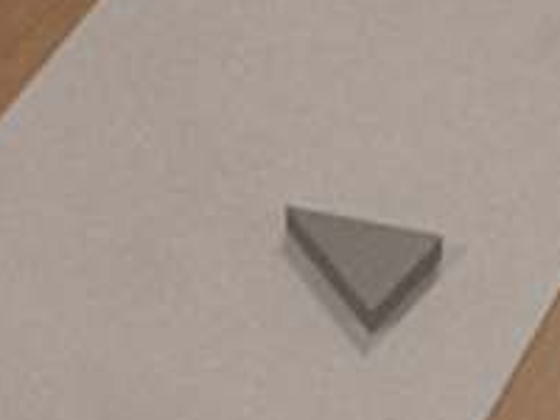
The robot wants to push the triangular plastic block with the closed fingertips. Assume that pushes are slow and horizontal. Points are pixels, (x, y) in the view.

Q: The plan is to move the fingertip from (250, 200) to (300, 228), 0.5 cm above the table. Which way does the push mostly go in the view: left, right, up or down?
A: right

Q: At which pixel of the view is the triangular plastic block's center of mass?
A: (366, 261)

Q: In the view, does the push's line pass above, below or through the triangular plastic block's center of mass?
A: Through it

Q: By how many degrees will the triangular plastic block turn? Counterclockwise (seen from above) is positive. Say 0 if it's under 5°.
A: 0
